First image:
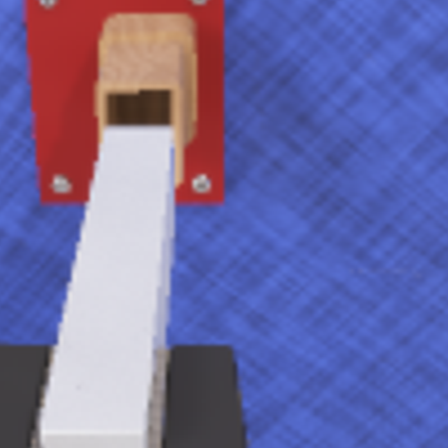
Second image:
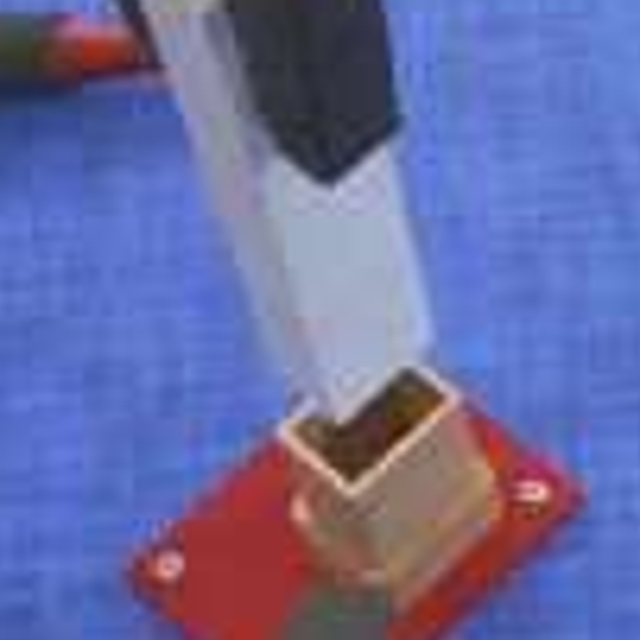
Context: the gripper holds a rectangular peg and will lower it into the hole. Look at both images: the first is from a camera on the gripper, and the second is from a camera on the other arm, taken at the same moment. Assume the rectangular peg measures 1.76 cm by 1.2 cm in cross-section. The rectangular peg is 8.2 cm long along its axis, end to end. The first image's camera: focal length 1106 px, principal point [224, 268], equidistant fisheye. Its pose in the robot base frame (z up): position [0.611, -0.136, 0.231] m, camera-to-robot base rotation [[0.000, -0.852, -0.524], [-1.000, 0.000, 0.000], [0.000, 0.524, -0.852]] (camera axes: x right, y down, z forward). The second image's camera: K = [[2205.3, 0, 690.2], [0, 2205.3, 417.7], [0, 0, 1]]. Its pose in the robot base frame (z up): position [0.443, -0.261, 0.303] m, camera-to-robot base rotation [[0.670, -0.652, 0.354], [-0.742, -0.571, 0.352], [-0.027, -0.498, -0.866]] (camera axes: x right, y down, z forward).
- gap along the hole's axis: 16.1 mm
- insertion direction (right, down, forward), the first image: [0.00, -0.52, 0.85]
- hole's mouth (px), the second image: [368, 414]
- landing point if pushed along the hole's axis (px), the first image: [146, 134]
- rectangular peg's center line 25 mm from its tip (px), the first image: [130, 242]
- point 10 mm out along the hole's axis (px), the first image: [136, 157]
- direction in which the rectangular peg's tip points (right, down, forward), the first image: [0.00, -0.52, 0.85]
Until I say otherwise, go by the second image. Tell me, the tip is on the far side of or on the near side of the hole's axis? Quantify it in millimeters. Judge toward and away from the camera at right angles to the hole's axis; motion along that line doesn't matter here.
1.1 mm to the near side
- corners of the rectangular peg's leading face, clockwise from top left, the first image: [107, 129], [171, 129], [173, 213], [112, 213]
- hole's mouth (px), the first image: [139, 135]
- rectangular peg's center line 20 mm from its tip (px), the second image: [332, 275]
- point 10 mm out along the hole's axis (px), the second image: [357, 377]
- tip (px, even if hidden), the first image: [140, 172]
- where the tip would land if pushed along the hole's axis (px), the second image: [375, 419]
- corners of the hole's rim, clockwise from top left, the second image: [288, 431], [384, 346], [448, 397], [352, 485]
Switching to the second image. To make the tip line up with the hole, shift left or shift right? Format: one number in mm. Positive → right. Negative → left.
-0.7
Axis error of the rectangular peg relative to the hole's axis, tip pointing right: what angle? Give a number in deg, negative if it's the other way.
0.0
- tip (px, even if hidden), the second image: [357, 359]
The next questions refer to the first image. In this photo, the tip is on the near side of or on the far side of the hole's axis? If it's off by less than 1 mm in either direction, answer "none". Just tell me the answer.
none
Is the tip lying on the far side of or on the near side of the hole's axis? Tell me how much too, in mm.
0.3 mm to the near side
